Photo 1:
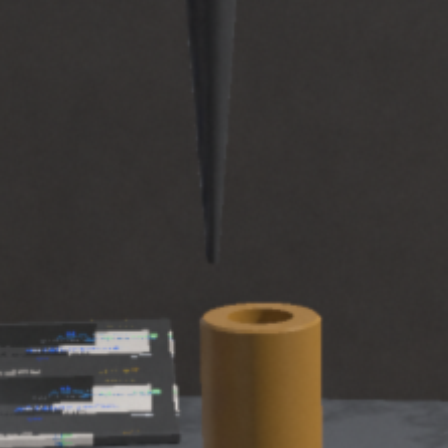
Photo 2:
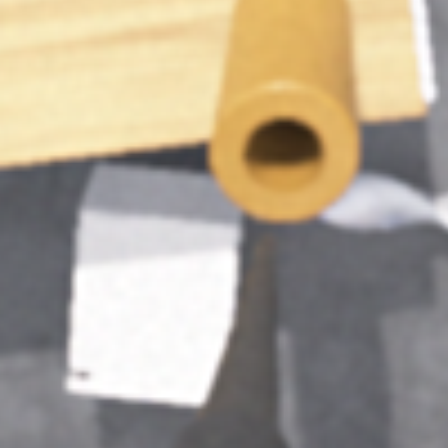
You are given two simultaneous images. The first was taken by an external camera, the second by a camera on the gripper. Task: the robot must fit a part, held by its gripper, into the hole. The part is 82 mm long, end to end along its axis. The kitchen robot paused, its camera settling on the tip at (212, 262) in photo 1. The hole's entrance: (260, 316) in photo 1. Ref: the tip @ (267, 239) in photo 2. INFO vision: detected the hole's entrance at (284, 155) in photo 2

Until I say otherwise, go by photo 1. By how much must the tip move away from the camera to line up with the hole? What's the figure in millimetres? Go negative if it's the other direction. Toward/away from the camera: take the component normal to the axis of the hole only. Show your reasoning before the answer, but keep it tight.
Photo 1: tip at (212, 262), hole at (260, 316)
Photo 2: tip at (267, 239), hole at (284, 155)
Let g be the gap along the axis, d the offset away from photo 1's camera, and s the offset to the right in photo 1
s ≈ -5.9 mm
In photo 1 it looks 6.9 mm out along the axis: 0.97 g + 0.23 d = 6.9
In photo 2 it looks -1.2 mm across the axis (right is positive): -0.95 d - 0.31 s = -1.2
Solving: g = 6.4 mm, d = 3.2 mm
Answer: -3.2
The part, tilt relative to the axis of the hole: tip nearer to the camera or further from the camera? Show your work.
If it were straight, the part would be seen about 78° from end-on
It's seen about 80° from end-on
Its back end leans 80 - 78 = 2° further from the camera, so its tip points nearer to the camera
Answer: nearer
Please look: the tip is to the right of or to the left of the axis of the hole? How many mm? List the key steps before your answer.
Tip at (212, 262), hole at (260, 316)
Gap along the axis ≈ 6.3 mm
Pushed straight in, it lands at (213, 311)
Its miss has a component of 46.6 px to the left
Scale that way ≈ 7.91 px/mm
Offset = 46.6 / 7.91 = 5.9 mm
Answer: 5.9 mm left
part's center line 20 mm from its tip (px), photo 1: (211, 106)
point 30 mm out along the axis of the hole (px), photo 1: (256, 80)
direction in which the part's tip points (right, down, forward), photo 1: [0.01, 0.99, 0.11]
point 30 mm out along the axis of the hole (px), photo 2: (276, 286)
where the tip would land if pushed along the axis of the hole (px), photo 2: (269, 214)
